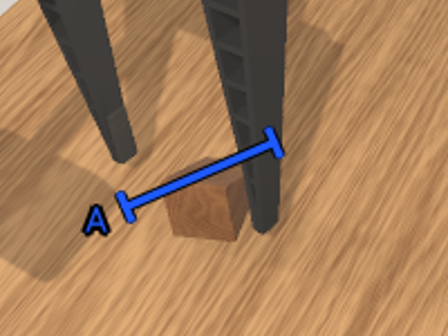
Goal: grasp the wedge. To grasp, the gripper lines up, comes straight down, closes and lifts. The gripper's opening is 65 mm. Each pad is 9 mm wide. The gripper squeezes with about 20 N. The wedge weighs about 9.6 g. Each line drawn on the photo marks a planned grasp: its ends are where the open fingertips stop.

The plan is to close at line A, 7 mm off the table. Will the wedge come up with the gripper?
No
